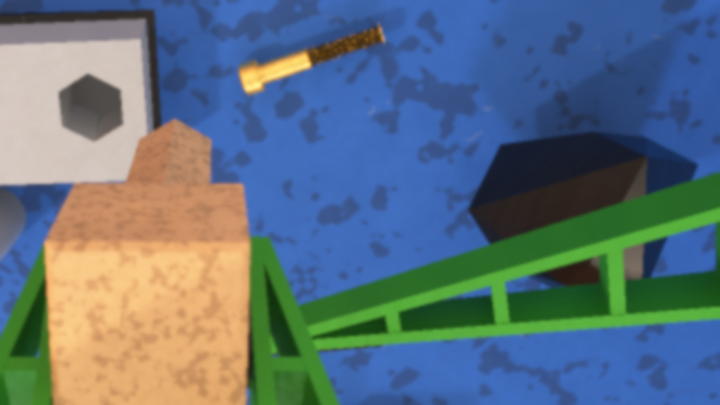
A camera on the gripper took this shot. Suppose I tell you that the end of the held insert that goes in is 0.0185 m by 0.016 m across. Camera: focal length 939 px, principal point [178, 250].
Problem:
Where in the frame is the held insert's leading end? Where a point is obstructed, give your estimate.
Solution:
[175, 158]
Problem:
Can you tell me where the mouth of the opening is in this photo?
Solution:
[91, 108]
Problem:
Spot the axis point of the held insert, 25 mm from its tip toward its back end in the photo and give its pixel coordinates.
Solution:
[170, 188]
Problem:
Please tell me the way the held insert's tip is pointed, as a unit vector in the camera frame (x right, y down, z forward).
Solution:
[0.03, -0.33, 0.94]
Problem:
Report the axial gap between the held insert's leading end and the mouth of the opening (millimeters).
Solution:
45.8 mm
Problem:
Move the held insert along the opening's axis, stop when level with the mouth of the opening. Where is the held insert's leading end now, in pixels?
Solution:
[181, 95]
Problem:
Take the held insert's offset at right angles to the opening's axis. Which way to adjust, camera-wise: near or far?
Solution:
Far.
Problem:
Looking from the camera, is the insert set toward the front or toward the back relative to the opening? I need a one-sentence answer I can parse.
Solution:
It is set toward the front.
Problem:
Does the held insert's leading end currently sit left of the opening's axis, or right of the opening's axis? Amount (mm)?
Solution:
Right, 23.1 mm
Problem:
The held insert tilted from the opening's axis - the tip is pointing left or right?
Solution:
Right
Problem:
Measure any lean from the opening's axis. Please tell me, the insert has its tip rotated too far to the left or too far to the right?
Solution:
Too far to the right.
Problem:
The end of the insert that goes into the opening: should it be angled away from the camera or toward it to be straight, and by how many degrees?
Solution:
Toward the camera, 8°
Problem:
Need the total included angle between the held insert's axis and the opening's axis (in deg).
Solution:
8°
